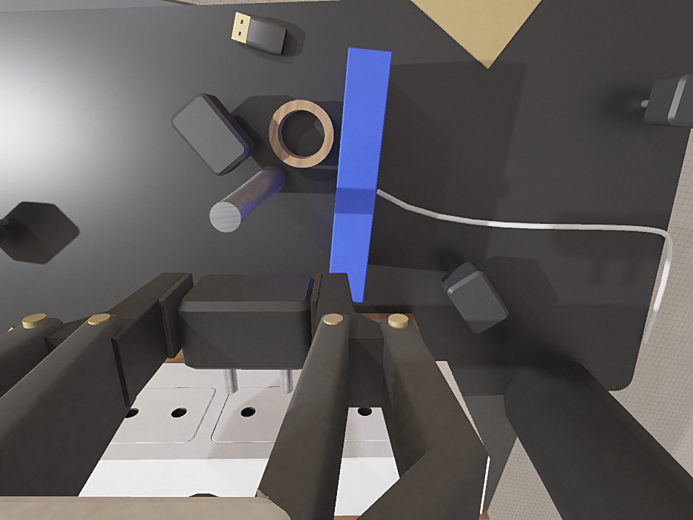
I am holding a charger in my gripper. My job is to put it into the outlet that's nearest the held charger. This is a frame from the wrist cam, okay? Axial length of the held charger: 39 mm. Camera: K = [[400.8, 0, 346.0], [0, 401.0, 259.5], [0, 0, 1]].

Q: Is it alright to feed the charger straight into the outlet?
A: No. Shift the charger 4.0 mm to the right and 14.1 mm further from the camera. Then guide it straight in.

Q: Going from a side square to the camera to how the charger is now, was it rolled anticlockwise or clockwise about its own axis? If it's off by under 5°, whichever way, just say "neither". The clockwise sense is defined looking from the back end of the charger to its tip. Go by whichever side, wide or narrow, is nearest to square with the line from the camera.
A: clockwise

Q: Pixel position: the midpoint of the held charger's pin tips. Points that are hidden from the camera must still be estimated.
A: (259, 390)

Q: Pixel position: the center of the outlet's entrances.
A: (272, 411)

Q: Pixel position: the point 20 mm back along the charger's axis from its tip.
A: (255, 339)

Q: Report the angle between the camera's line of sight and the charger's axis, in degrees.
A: 54

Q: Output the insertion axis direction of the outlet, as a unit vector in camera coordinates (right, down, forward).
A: [0.00, 0.95, 0.32]

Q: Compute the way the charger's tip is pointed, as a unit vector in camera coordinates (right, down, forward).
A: [0.00, 0.95, 0.32]

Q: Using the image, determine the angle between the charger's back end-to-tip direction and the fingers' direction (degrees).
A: 90

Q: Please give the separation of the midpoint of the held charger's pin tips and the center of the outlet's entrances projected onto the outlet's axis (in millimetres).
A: 20.8

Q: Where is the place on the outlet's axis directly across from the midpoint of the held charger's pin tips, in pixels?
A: (268, 366)

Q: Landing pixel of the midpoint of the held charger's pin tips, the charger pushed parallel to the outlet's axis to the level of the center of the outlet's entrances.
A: (263, 439)

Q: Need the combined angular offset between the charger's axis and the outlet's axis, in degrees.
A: 0
